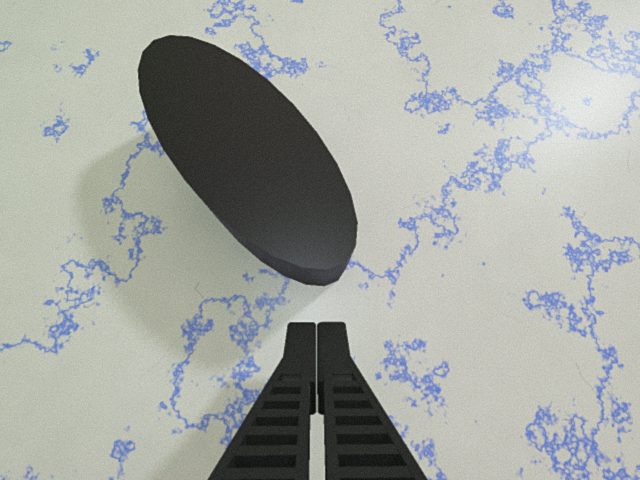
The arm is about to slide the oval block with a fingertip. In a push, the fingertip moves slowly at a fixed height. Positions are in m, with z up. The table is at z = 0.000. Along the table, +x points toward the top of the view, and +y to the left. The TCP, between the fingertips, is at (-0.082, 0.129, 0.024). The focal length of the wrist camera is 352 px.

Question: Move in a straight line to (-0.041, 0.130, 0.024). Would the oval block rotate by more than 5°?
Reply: Yes.

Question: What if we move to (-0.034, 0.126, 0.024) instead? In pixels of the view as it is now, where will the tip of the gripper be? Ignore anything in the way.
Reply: (324, 213)
